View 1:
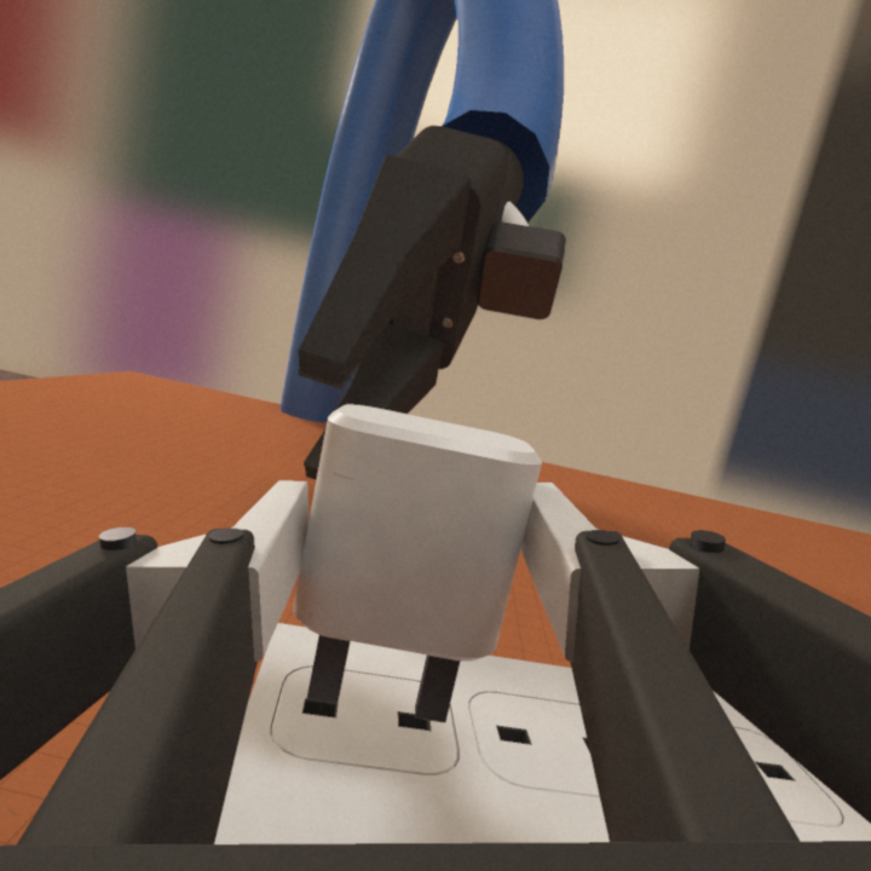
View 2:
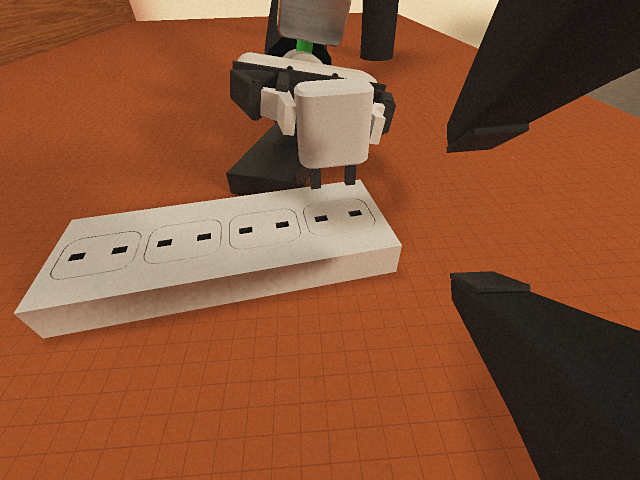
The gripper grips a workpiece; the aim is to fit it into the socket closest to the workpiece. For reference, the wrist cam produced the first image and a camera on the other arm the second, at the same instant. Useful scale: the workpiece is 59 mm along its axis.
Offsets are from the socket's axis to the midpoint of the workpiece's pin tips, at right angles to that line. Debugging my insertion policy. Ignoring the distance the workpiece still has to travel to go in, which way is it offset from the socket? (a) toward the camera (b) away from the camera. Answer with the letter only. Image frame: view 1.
a

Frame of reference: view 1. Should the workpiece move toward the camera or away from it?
away

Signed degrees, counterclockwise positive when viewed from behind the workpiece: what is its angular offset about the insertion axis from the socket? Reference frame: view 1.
-3
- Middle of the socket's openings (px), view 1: x=367, y=714
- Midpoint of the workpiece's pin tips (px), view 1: x=376, y=706
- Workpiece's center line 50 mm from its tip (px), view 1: x=427, y=471
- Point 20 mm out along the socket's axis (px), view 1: x=384, y=635
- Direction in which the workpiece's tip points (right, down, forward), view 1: [-0.21, 0.97, 0.16]
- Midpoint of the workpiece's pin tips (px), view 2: x=332, y=185
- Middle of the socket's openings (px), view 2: x=338, y=215
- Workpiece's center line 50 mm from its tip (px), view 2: x=333, y=102
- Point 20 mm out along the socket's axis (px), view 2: x=338, y=188
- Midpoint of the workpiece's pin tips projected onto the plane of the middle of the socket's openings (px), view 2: x=332, y=202
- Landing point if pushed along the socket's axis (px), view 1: x=364, y=761

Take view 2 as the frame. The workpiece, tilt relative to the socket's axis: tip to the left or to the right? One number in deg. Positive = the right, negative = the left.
0

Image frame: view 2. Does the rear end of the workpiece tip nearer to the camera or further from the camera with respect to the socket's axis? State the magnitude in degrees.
0°

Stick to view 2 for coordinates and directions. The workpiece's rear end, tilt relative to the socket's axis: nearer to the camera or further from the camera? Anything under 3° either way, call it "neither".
neither

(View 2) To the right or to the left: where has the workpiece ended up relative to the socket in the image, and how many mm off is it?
To the left, 3.8 mm

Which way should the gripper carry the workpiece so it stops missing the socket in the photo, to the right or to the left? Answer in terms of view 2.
It should carry it to the right.
